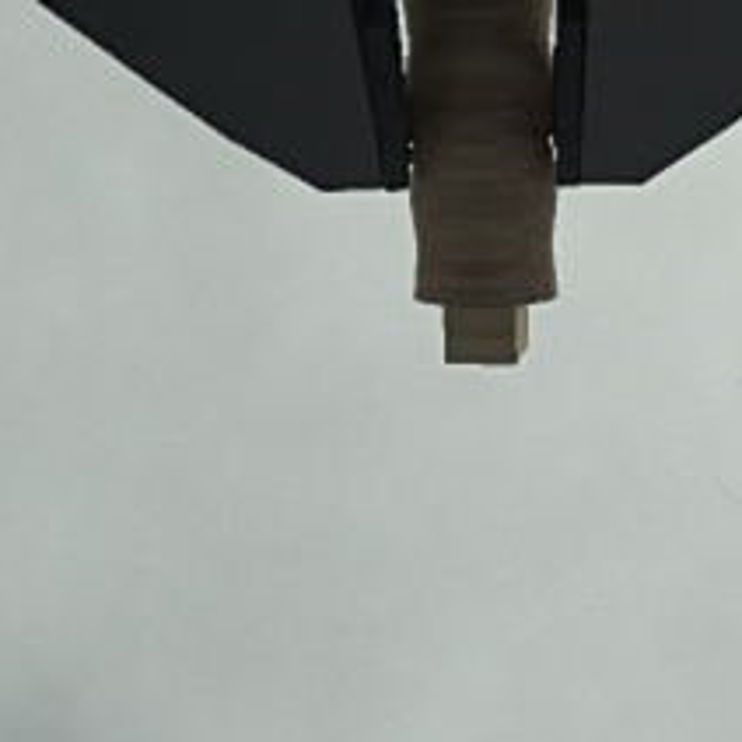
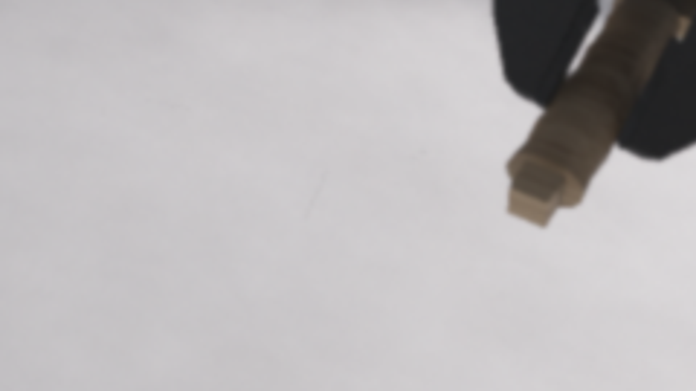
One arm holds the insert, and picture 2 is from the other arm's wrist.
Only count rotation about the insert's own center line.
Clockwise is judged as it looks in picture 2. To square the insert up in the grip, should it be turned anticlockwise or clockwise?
clockwise
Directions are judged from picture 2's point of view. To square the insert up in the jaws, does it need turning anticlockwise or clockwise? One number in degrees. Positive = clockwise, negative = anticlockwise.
+9.2
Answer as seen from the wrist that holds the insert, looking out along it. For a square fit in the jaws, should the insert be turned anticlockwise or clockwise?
anticlockwise
